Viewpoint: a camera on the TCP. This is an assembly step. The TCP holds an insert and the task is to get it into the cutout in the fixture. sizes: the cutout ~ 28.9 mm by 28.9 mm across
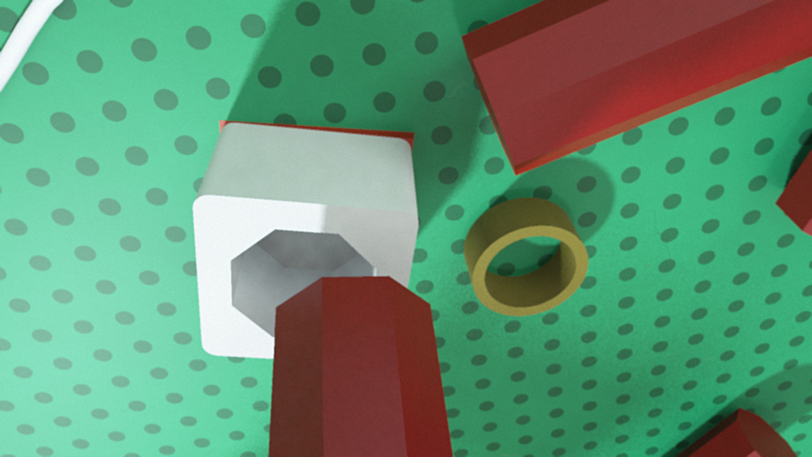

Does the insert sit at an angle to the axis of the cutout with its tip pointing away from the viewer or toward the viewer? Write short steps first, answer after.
Tip at (353, 324)
20 mm back along its center line: (358, 424)
If it were straight, that would be at (350, 412)
The difference has a component of 13.0 px away from the viewer
At about 3.96 px/mm, that's 13.0 / 3.96 = 3.3 mm
Its rear end leans asin(3.3 / 20) = 9° that way, so its tip points toward the viewer
Final answer: Toward
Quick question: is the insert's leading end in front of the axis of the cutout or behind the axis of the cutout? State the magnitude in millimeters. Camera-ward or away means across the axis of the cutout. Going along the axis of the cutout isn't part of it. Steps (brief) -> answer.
Tip at (353, 324), cutout at (303, 288)
Gap along the axis ≈ 13.0 mm
Pushed straight in, it lands at (354, 278)
Its miss has a component of 13.2 px toward the viewer
Scale that way ≈ 3.76 px/mm
Offset = 13.2 / 3.76 = 3.5 mm
Final answer: 3.5 mm in front
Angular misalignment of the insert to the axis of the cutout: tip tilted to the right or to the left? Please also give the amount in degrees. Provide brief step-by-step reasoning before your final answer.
Tip at (353, 324)
20 mm back along its center line: (358, 424)
If it were straight, that would be at (350, 412)
The difference has a component of 8.8 px to the right
At about 6.15 px/mm, that's 8.8 / 6.15 = 1.4 mm
Its rear end leans asin(1.4 / 20) = 4° that way, so its tip points to the left
Final answer: 4° left
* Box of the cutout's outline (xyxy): [230, 229, 377, 340]
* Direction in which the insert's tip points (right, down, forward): [-0.09, -0.72, 0.69]
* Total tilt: 10°
